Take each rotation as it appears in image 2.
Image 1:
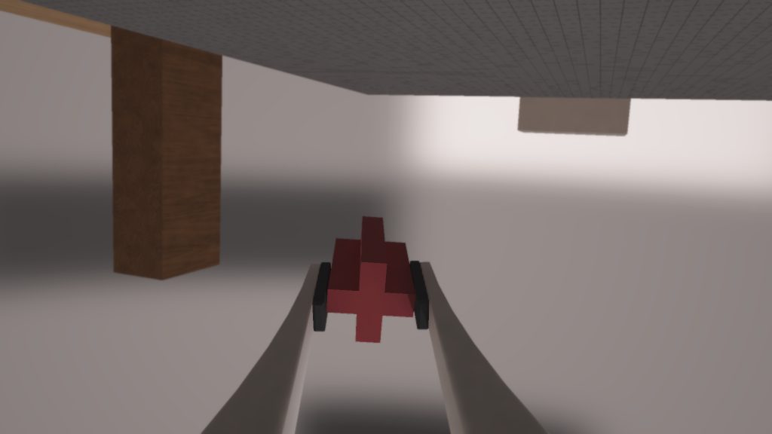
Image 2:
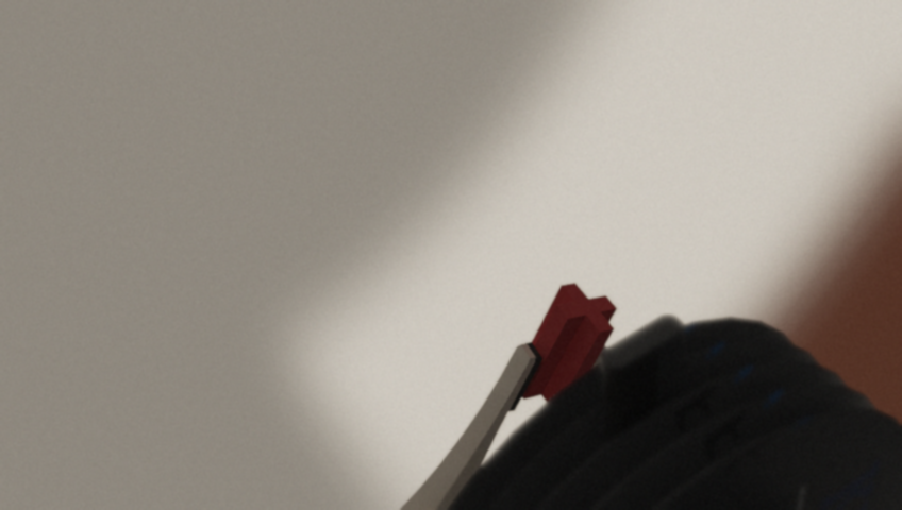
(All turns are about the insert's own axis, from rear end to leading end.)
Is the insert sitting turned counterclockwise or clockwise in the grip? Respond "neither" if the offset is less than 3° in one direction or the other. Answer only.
counterclockwise
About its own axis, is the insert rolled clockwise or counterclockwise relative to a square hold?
counterclockwise
